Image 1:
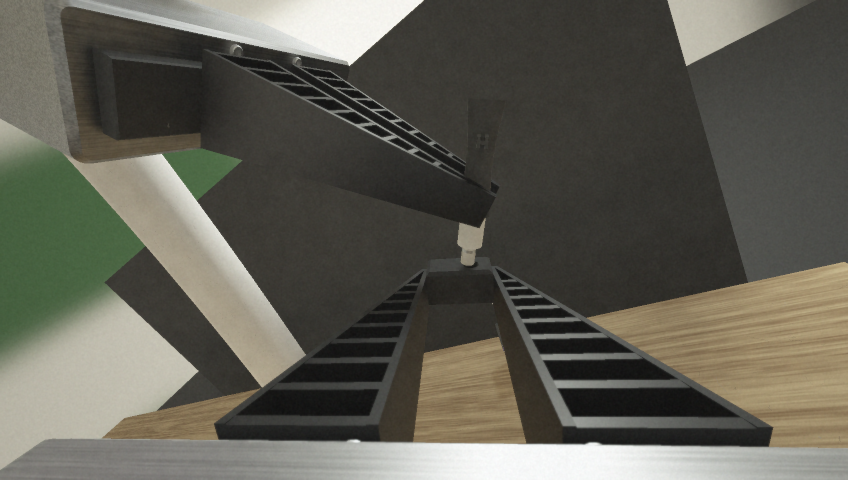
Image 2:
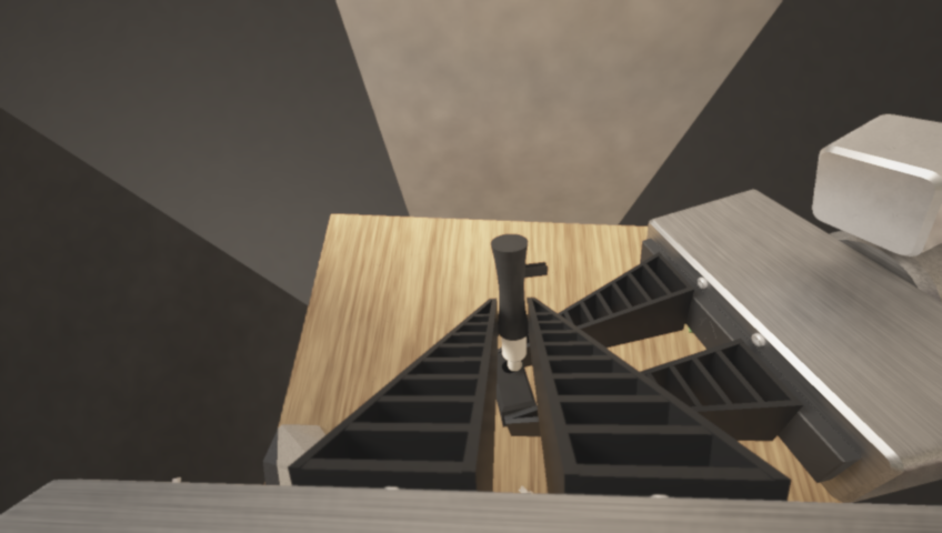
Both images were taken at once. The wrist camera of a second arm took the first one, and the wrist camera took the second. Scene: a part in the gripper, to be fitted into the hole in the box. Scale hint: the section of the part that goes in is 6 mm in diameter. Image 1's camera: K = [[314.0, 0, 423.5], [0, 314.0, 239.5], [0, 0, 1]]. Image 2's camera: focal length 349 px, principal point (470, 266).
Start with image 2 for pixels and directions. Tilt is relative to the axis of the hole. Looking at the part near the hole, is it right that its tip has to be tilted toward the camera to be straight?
No
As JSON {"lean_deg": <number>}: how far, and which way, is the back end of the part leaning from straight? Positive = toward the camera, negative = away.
{"lean_deg": -8}
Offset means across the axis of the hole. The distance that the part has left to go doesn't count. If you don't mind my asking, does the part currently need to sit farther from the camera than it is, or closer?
farther
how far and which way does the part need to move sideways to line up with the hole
2.6 mm left
